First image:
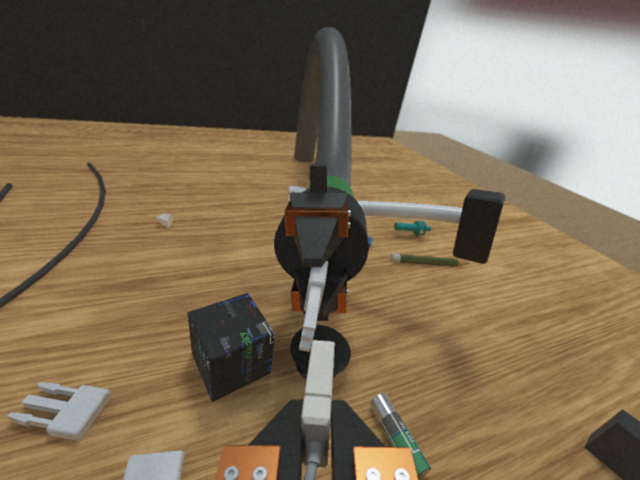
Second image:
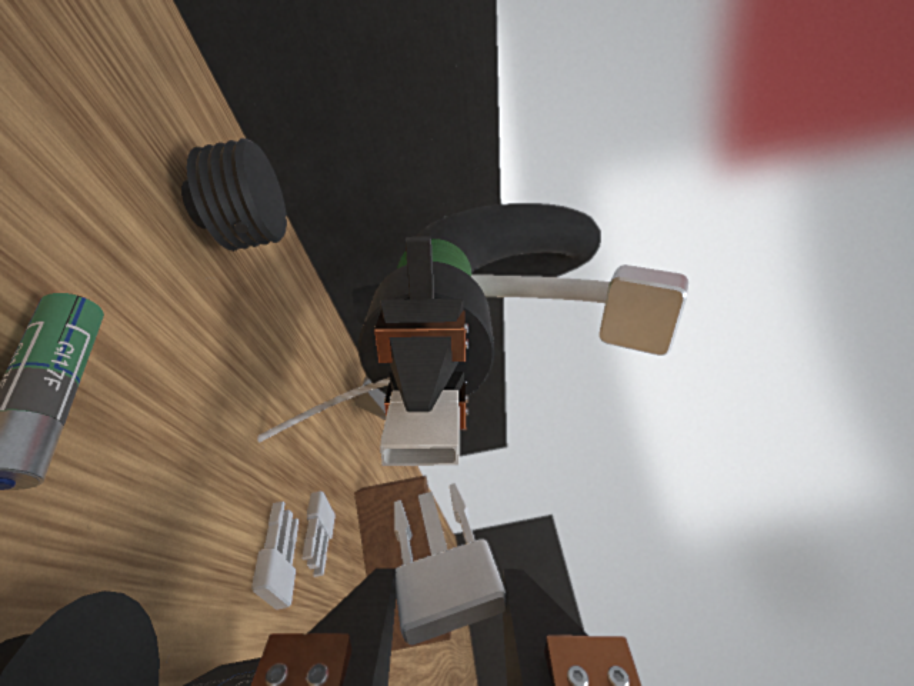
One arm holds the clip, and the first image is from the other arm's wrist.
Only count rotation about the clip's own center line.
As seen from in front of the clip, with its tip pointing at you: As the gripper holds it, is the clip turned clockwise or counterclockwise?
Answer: clockwise

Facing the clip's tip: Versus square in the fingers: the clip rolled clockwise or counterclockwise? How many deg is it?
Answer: 10.9 degrees clockwise
